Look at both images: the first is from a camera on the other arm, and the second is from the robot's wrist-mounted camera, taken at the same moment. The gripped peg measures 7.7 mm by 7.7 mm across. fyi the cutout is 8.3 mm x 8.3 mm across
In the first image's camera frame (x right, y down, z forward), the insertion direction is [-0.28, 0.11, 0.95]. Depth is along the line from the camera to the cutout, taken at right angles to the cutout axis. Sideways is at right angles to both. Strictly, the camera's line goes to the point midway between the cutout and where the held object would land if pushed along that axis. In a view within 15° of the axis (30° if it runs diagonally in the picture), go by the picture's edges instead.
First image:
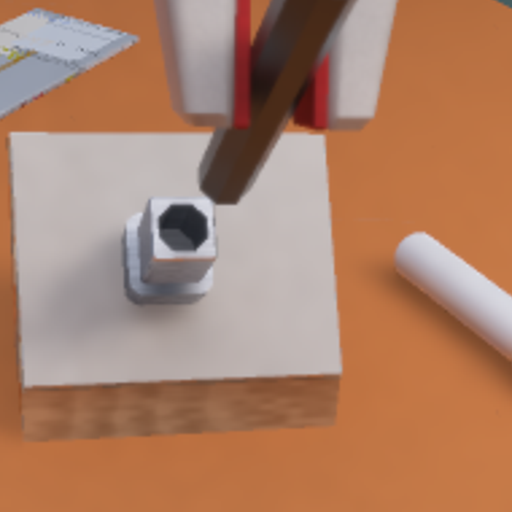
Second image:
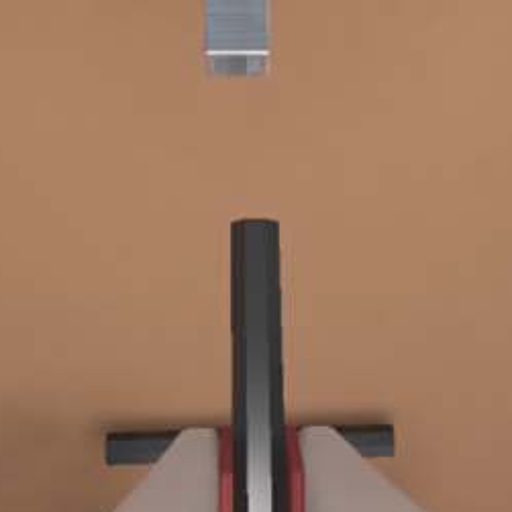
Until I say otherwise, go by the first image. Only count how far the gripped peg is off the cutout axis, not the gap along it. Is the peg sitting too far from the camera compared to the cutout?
Yes

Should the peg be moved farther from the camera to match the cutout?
No

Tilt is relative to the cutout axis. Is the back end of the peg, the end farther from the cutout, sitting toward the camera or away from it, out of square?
Away from it

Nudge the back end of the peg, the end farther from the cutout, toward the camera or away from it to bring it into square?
Toward the camera
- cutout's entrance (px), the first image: (183, 227)
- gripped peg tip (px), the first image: (224, 179)
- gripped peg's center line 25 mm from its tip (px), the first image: (253, 120)
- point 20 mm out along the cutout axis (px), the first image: (199, 197)
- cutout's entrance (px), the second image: (236, 65)
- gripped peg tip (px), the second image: (254, 224)
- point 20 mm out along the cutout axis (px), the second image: (236, 180)
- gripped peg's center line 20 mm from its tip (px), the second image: (256, 353)
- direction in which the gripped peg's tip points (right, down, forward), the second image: [-0.03, -0.92, 0.39]
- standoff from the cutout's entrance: 27.5 mm
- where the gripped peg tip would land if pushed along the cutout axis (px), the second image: (253, 63)
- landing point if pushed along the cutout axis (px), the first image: (199, 222)
